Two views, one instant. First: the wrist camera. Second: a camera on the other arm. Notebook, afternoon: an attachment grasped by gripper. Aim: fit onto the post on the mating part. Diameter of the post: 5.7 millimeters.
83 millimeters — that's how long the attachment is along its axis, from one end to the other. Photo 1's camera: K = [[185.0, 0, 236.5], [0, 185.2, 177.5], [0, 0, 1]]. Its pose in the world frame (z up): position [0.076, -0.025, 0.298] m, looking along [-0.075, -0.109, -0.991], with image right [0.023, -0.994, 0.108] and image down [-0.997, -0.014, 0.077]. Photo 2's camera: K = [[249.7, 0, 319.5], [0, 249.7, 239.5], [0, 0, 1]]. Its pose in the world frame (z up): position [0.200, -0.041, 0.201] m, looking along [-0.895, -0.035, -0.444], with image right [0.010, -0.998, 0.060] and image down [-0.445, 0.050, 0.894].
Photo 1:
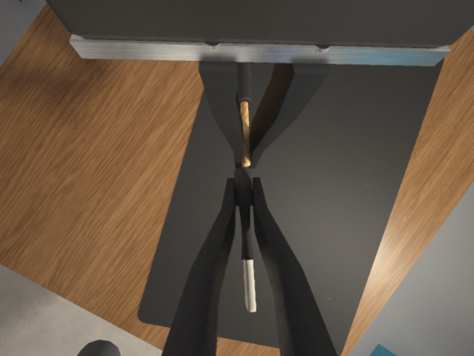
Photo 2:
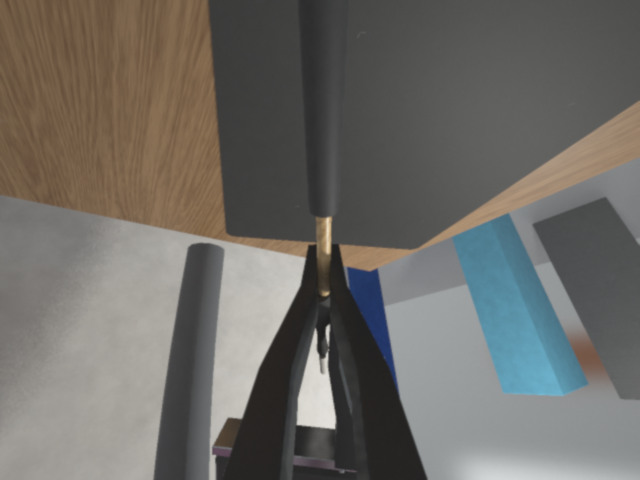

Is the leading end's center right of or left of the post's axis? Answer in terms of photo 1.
Left
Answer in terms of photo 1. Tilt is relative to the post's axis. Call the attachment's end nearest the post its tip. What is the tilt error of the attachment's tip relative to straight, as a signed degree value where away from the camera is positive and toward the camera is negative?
+4°
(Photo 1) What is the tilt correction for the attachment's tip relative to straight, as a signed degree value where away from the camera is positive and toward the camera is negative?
-4°
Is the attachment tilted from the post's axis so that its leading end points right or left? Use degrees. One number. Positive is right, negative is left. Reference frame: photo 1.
-2
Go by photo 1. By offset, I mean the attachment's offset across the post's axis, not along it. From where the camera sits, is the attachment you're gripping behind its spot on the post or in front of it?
Behind
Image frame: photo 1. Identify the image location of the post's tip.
[246, 165]
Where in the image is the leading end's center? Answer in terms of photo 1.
[242, 170]
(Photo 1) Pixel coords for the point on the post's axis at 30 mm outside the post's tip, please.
[247, 208]
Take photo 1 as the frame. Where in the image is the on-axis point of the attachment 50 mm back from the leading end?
[246, 245]
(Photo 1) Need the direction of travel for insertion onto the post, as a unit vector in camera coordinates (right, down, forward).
[-0.02, -0.96, 0.27]
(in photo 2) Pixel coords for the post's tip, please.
[323, 292]
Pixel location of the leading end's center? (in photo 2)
[318, 292]
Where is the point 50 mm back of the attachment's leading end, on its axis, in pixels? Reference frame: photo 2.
[322, 341]
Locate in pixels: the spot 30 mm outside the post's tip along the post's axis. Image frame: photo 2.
[323, 321]
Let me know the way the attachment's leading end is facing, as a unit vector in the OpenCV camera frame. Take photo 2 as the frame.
[-0.04, -0.77, -0.64]
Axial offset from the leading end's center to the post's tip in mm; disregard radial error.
2.9 mm
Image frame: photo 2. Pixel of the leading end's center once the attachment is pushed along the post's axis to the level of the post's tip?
[318, 289]
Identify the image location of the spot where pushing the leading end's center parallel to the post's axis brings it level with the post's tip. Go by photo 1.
[242, 166]
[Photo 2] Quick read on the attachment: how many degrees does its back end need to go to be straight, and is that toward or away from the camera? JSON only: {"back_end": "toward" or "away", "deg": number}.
{"back_end": "away", "deg": 4}
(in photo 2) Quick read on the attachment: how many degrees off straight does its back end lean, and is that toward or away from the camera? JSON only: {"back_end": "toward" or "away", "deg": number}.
{"back_end": "toward", "deg": 4}
